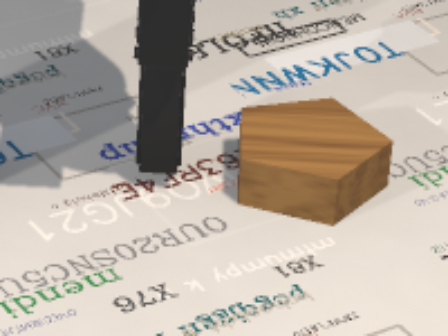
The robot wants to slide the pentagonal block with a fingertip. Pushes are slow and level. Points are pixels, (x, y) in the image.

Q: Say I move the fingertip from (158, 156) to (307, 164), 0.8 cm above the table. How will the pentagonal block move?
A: It slides along with almost no turn.
